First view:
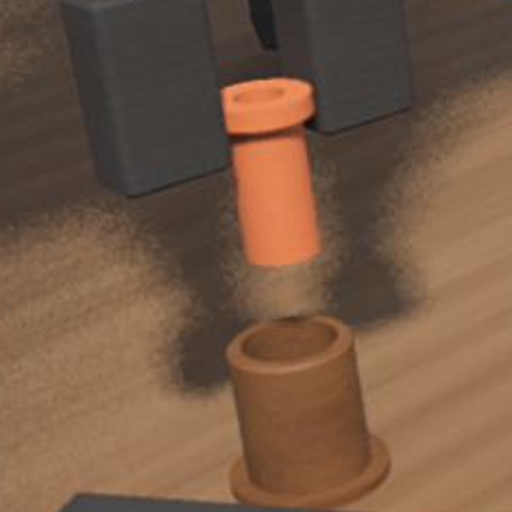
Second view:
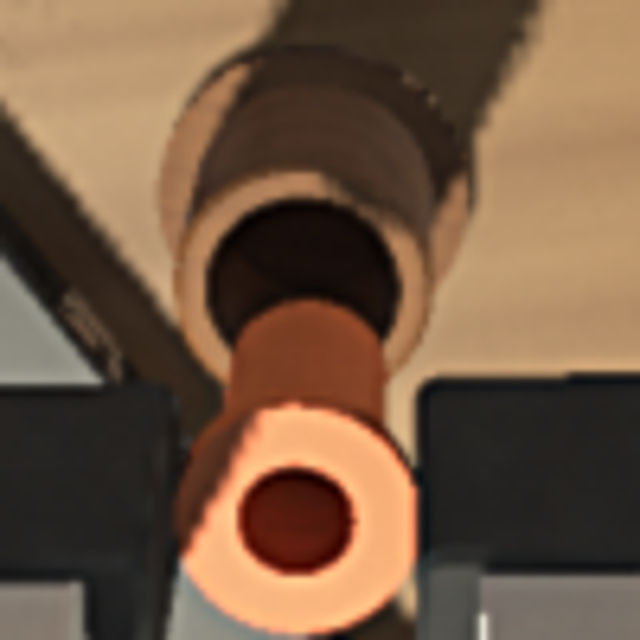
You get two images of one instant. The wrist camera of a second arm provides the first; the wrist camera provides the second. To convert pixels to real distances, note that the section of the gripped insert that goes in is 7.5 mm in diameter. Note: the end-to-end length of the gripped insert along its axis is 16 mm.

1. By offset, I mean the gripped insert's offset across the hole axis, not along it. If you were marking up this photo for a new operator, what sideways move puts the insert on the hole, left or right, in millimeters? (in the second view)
Left, 0.7 mm
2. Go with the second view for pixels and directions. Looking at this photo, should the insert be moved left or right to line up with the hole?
It should be moved left.
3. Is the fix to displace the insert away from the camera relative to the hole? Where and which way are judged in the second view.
No
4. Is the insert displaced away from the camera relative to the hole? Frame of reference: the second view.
Yes
